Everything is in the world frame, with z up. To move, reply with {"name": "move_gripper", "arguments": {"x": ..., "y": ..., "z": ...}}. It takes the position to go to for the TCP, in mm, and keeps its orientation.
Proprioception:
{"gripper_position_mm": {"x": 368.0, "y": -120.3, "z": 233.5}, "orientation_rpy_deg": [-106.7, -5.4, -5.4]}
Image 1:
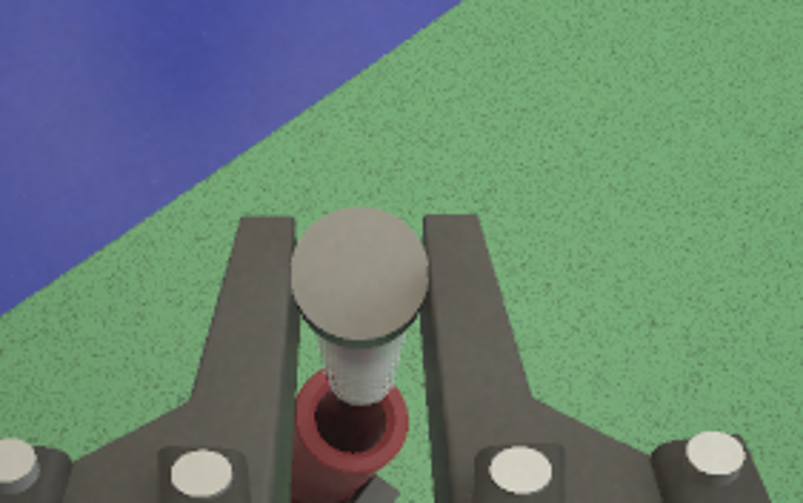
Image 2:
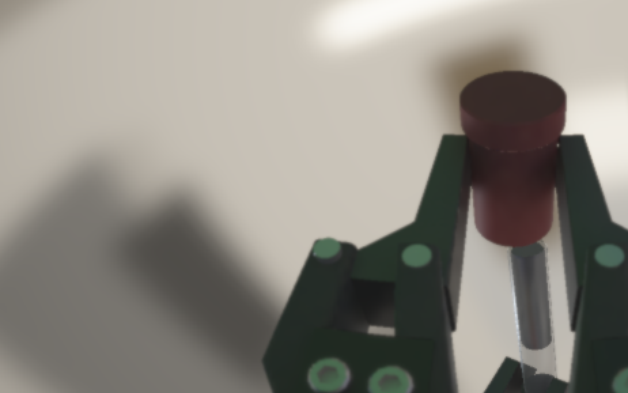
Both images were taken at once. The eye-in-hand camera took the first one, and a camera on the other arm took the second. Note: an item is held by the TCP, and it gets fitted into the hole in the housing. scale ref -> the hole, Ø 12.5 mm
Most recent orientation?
[-106.7, -5.4, -5.4]

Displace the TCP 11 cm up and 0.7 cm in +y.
{"name": "move_gripper", "arguments": {"x": 368.0, "y": -113.3, "z": 343.5}}
